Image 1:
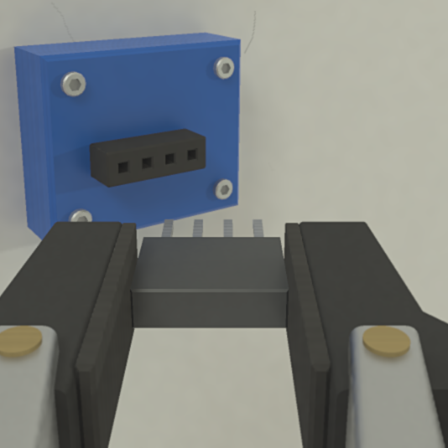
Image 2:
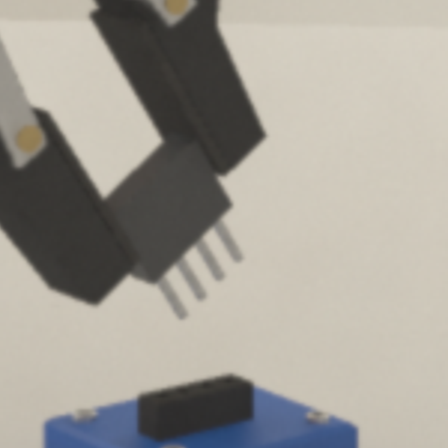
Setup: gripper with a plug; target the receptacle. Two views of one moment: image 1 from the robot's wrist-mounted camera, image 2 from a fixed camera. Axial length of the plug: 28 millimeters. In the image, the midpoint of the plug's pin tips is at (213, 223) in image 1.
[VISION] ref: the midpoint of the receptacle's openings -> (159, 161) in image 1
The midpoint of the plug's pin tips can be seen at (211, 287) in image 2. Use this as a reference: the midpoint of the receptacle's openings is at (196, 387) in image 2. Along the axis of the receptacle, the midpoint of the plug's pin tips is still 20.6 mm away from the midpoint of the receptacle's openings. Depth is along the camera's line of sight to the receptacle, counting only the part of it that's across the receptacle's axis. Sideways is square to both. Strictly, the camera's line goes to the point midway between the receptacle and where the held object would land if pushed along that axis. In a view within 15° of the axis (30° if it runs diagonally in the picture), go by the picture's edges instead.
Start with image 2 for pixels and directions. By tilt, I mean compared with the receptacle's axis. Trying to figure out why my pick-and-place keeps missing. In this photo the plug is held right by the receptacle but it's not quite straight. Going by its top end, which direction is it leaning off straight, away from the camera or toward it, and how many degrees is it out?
Toward the camera, 25°
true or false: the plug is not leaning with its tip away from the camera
false
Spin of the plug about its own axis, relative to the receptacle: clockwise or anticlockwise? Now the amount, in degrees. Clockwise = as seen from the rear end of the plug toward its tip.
anticlockwise, 1 degree
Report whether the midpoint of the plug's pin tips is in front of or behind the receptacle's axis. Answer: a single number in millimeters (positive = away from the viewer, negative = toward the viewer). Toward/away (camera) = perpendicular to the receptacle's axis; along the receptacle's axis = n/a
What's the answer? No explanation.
-5
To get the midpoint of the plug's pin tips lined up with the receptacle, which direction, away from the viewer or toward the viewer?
away
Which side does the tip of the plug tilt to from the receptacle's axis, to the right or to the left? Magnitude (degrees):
right, 25 degrees
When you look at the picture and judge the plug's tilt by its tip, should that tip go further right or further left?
The tip should go further left.
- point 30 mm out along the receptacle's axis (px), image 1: (251, 207)
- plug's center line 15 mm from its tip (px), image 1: (211, 264)
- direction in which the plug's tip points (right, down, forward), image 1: [0.00, -0.32, 0.95]
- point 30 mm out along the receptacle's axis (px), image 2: (196, 230)
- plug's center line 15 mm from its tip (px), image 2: (175, 228)
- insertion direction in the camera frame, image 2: [-0.05, 0.96, 0.29]
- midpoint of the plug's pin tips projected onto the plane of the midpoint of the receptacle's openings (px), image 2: (210, 395)
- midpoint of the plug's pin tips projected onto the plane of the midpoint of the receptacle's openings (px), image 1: (155, 189)
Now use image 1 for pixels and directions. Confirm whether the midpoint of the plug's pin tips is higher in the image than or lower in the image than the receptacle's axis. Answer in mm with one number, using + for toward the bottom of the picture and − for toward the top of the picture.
+5
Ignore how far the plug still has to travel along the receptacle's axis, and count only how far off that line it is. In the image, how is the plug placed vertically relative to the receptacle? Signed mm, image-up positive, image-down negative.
-5 mm
